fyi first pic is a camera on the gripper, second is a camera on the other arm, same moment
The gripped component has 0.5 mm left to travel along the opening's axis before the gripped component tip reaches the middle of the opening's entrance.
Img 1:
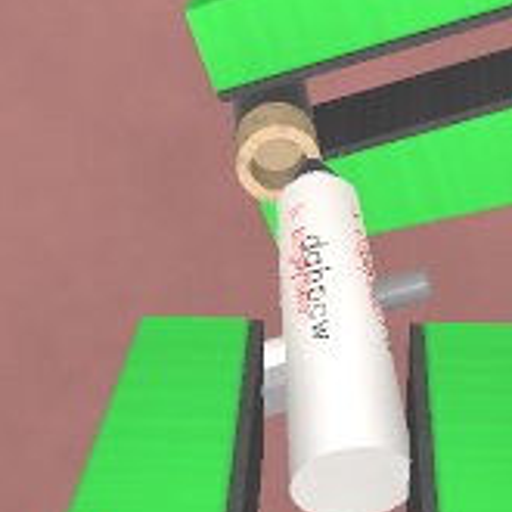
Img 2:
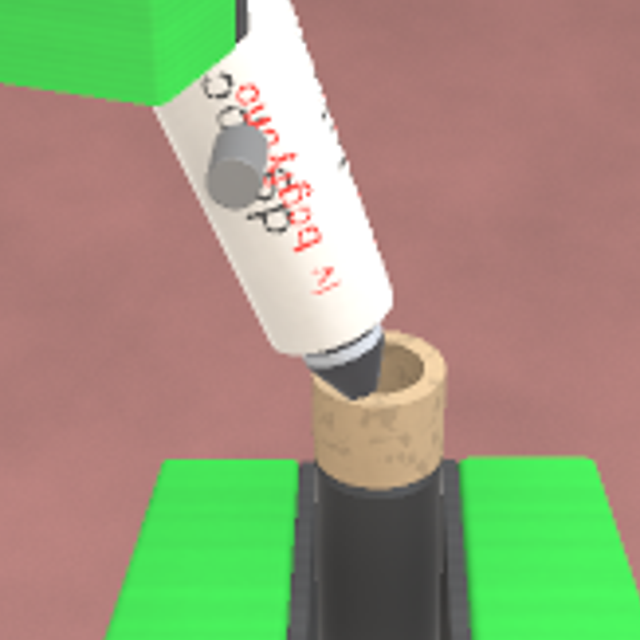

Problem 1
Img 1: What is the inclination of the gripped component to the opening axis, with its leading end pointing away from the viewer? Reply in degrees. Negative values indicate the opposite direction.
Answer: -21
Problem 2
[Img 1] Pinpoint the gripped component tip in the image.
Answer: [312, 165]
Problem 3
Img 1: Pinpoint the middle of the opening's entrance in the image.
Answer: [279, 164]
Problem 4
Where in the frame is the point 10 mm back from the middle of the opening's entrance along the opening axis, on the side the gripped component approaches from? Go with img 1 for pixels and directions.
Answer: [284, 207]
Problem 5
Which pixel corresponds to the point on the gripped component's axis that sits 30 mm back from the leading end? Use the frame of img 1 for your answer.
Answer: [344, 409]
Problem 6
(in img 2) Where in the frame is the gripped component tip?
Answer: [362, 389]
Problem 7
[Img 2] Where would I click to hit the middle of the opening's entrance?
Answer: [378, 367]
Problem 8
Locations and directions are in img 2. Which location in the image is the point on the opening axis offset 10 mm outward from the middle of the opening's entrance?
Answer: [378, 228]
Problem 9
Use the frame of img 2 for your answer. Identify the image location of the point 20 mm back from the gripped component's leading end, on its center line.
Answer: [238, 97]
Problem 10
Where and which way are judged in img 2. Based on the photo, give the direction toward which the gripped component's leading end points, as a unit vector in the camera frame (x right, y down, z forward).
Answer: [0.34, 0.83, 0.44]
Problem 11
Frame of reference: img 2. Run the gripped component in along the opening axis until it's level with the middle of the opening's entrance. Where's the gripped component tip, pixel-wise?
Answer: [362, 396]
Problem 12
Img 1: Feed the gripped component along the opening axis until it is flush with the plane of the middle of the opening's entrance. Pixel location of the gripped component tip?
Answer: [312, 163]
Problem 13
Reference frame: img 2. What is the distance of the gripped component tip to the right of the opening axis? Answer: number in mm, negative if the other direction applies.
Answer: -1
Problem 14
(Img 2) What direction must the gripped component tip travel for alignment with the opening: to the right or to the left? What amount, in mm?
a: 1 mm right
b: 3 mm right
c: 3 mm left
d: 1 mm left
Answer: a
